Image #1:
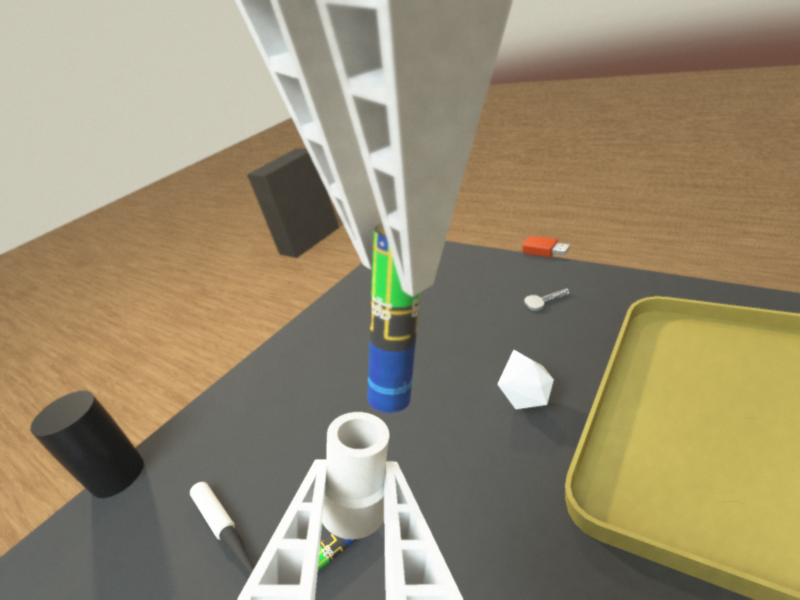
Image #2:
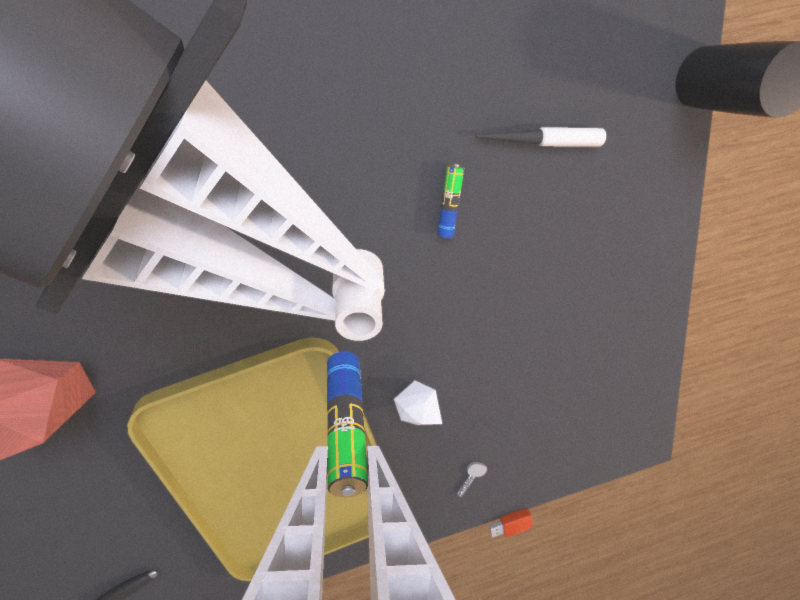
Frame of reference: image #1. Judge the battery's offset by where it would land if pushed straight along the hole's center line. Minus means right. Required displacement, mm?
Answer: 6.9 mm
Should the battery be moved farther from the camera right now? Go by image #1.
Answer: Yes
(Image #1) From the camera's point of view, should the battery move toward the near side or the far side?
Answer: Toward the far side.
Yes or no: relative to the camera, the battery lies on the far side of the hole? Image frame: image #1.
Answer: No
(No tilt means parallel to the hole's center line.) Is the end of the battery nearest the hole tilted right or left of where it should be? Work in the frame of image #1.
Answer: right
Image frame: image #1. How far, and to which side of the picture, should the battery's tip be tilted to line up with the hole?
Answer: 2° to the left
